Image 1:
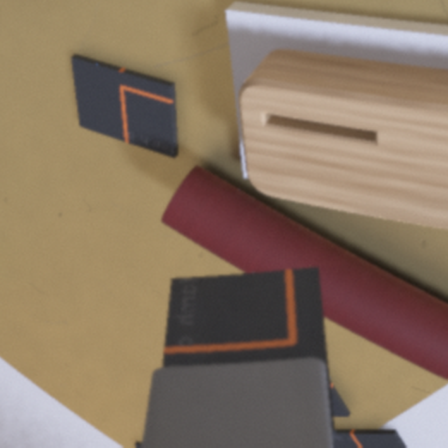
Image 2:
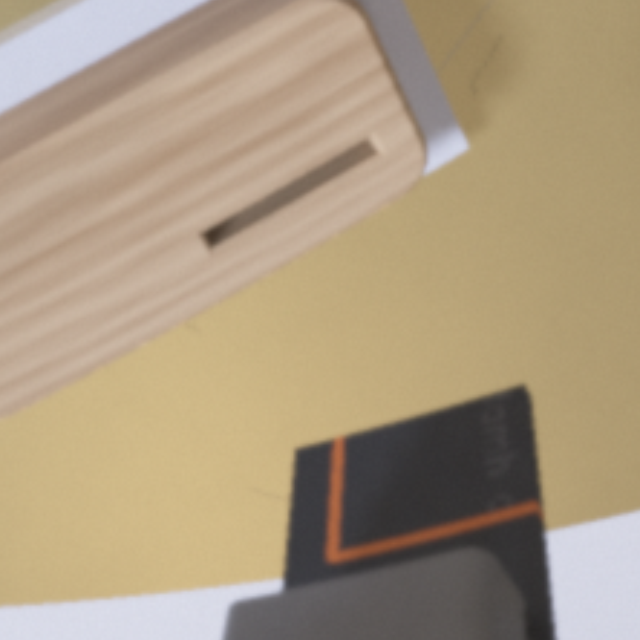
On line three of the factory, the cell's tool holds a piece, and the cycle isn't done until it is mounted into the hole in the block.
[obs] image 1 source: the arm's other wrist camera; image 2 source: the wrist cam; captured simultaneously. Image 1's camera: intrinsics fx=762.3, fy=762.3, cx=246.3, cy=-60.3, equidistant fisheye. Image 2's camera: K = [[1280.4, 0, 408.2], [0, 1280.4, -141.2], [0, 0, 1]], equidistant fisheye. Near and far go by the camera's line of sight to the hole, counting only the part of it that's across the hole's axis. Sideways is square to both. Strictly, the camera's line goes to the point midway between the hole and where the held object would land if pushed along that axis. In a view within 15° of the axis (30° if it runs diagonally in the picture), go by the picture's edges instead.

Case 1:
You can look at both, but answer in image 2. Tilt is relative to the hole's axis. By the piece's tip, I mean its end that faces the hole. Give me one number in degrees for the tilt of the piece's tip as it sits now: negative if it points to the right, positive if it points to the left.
-24°
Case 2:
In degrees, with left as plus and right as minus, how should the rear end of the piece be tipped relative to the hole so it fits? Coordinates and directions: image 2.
-24°
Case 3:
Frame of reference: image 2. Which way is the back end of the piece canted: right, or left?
It's canted left.
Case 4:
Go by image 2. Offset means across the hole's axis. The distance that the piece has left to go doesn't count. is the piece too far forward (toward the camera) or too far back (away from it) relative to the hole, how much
too far back, 1 mm
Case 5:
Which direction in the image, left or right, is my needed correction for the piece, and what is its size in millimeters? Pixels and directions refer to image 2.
Right, 4 mm
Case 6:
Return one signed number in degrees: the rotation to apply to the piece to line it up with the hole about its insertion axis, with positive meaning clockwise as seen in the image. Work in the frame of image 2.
2
